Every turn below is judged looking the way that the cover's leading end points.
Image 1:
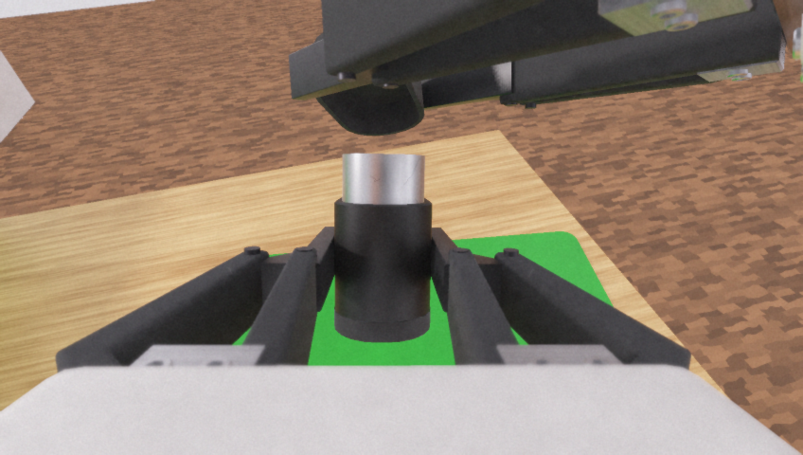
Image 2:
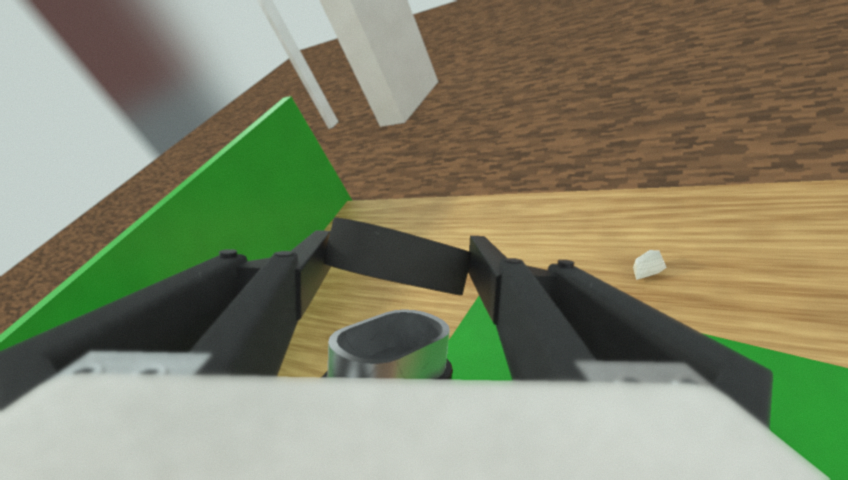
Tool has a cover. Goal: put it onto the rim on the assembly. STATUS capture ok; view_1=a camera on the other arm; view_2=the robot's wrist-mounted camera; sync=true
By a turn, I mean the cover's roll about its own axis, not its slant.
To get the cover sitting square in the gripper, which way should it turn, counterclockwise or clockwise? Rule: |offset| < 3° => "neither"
clockwise
